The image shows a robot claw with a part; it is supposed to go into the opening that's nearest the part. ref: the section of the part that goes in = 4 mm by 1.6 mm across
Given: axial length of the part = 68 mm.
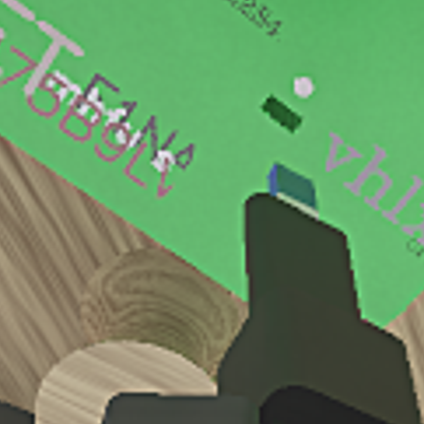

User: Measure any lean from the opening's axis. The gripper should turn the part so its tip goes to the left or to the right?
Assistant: So the tip goes to the right.
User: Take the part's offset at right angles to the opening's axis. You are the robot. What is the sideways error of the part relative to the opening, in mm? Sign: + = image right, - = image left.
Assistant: +1 mm
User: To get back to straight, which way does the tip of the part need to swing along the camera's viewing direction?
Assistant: Away from the camera
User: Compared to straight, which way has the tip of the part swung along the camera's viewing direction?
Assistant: Toward the camera
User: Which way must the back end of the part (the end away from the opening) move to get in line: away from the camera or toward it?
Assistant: Toward it
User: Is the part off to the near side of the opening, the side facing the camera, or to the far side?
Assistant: near
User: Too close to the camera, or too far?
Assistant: Too close.
